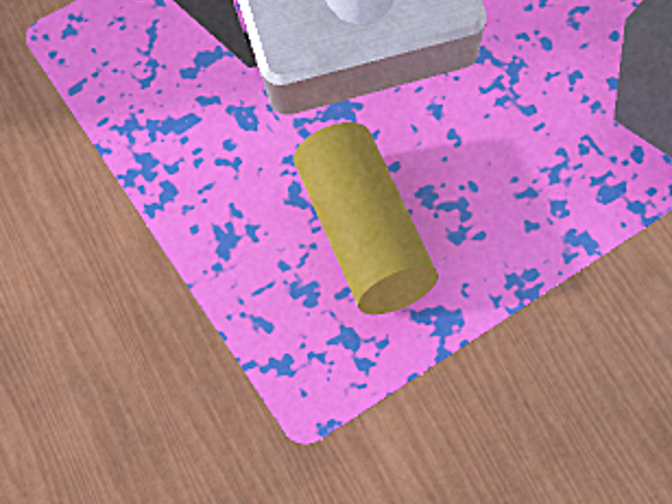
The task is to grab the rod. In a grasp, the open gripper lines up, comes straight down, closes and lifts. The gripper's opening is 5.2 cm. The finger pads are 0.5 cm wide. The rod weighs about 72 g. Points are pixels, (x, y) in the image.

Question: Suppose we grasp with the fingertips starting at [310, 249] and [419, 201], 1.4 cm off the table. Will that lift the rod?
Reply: Yes.
